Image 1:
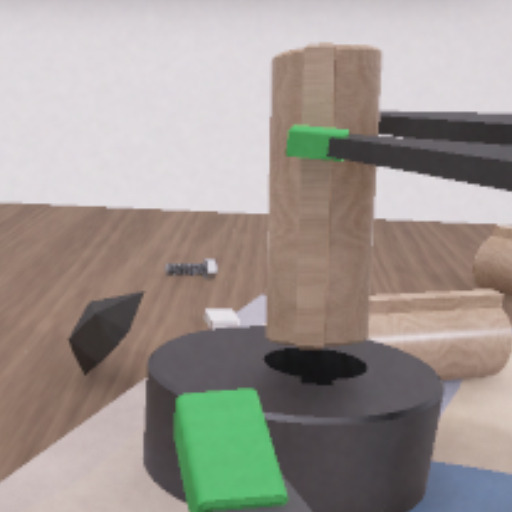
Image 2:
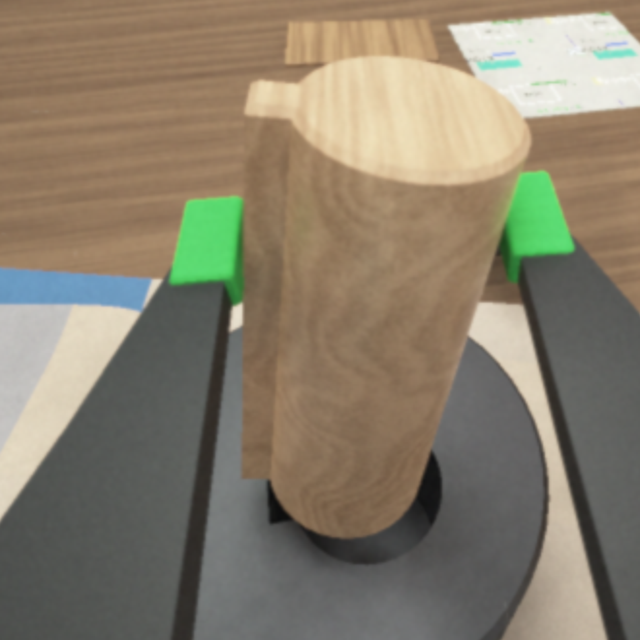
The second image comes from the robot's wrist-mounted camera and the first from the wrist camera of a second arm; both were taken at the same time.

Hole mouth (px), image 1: [315, 362]
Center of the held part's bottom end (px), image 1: [316, 339]
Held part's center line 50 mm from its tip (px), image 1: [321, 186]
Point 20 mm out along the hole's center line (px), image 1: [322, 306]
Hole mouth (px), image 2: [367, 482]
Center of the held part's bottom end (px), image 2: [345, 464]
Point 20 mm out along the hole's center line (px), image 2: [366, 442]
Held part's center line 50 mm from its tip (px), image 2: [374, 309]
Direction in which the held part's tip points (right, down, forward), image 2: [-0.14, 0.78, 0.60]
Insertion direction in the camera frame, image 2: [-0.01, 0.72, 0.69]
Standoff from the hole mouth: 10 mm
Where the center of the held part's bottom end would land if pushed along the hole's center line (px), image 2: [346, 482]
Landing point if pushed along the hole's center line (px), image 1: [312, 366]

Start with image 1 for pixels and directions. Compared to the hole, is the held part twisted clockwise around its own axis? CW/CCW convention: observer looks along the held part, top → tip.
Yes

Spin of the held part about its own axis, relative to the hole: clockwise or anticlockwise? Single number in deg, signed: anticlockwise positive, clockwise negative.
-8

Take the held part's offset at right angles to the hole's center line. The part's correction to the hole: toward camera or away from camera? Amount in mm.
Away from camera, 5 mm.

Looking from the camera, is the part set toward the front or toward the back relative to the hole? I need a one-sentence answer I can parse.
It is set toward the front.

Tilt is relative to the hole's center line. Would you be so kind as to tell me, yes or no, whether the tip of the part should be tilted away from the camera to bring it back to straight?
Yes

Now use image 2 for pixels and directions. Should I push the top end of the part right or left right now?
Left
